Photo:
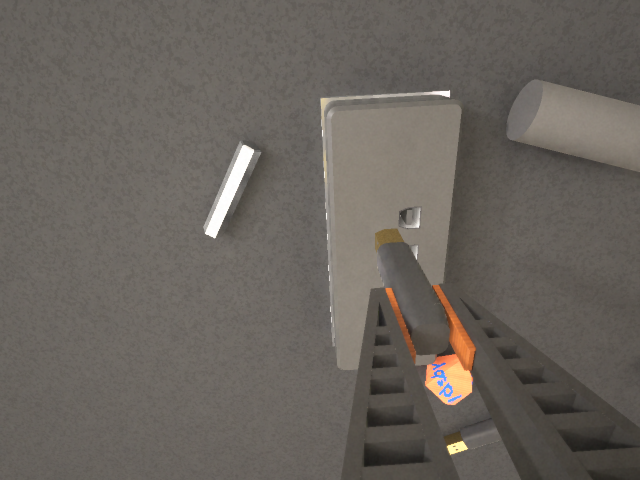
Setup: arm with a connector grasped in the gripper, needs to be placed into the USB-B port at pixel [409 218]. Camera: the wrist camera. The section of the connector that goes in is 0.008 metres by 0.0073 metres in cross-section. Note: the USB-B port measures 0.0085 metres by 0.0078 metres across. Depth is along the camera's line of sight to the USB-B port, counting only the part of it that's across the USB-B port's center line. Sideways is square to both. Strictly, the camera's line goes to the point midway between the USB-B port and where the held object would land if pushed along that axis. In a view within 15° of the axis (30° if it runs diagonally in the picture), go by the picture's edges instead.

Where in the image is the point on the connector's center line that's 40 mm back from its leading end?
(418, 312)

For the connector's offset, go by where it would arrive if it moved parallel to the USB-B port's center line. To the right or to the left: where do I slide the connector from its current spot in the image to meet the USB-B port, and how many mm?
To the right, 11.2 mm

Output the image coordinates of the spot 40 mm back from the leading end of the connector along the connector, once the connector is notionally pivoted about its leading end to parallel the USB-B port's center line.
(418, 312)

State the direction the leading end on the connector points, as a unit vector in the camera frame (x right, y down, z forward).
[-0.04, -0.44, 0.90]

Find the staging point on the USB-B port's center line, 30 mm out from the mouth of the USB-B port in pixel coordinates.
(433, 254)

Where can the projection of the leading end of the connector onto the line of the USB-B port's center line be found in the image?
(426, 243)

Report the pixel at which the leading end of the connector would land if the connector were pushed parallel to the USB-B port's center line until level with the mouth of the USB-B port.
(374, 214)

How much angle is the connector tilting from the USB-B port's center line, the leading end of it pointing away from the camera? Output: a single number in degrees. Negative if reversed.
0

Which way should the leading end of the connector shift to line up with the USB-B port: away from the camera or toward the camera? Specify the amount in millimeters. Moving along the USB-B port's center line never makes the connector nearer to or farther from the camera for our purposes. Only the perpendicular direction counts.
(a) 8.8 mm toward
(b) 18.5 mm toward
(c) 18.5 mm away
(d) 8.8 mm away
d

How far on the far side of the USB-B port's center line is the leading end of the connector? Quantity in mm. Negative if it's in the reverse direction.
-8.8

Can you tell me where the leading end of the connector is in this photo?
(385, 239)
